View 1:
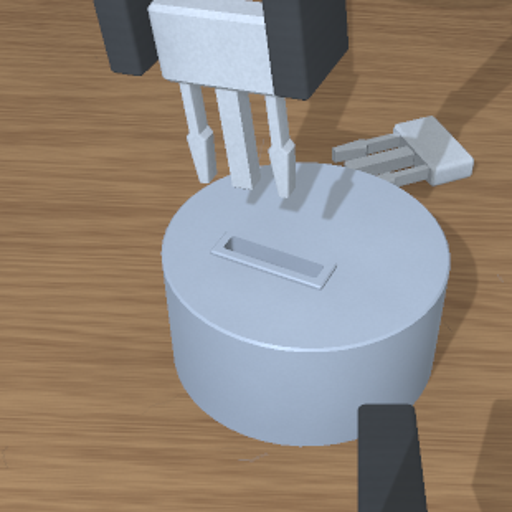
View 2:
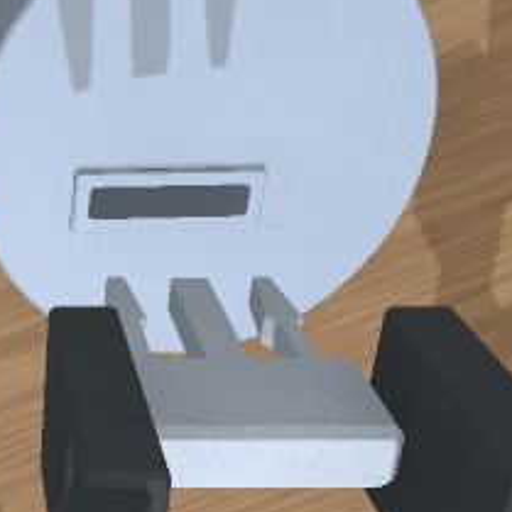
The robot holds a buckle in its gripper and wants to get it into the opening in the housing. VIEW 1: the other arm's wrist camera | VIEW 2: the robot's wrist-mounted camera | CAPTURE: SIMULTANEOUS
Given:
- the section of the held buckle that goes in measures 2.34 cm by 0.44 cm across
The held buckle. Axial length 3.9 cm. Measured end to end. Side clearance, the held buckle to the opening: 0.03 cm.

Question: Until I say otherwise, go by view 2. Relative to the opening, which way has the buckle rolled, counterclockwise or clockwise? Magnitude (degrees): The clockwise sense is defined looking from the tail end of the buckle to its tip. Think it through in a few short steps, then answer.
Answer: Across its tip, its midline runs from (105, 291) to (268, 291)
Matched to the opening, that would run from (105, 289) to (268, 293)
So it's rolled about 2° counterclockwise
So: 2° counterclockwise
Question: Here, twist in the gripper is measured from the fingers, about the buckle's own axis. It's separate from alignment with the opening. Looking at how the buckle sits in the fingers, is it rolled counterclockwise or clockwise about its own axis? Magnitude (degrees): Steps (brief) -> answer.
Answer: Across its tip, its midline runs from (105, 291) to (268, 291)
Square in the fingers, that would run from (105, 291) to (268, 291)
So it's rolled about 0°
So: 0°
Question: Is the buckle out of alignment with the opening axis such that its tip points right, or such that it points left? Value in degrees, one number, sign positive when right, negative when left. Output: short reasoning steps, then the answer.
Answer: Tip at (186, 291)
30 mm back along its center line: (243, 416)
If it were straight, that would be at (279, 415)
The difference has a component of 34.7 px left
At about 9.11 px/mm, that's 34.7 / 9.11 = 3.8 mm
Its tail end leans asin(3.8 / 30) = 7° that way, so its tip points right
So: 7
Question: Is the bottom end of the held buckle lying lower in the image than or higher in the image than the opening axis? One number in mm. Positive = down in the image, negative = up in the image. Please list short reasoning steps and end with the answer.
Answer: Tip at (186, 291), opening at (169, 201)
Gap along the axis ≈ 21.4 mm
Pushed straight in, it lands at (138, 227)
Its miss has a component of 24.6 px down in the image
Scale that way ≈ 6.41 px/mm
Offset = 24.6 / 6.41 = 3.8 mm
So: 3.8
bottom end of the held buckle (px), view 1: (247, 184)
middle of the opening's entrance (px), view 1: (273, 256)
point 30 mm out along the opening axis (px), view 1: (272, 145)
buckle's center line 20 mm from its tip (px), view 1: (233, 97)
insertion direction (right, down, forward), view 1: [-0.06, 0.64, 0.76]
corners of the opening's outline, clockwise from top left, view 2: (90, 187), (251, 184), (246, 215), (87, 219)
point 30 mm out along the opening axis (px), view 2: (247, 292)
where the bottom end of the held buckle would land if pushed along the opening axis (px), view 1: (249, 261)
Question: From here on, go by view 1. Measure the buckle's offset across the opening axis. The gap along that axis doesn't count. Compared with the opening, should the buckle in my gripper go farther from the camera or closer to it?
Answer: It should go farther from the camera.
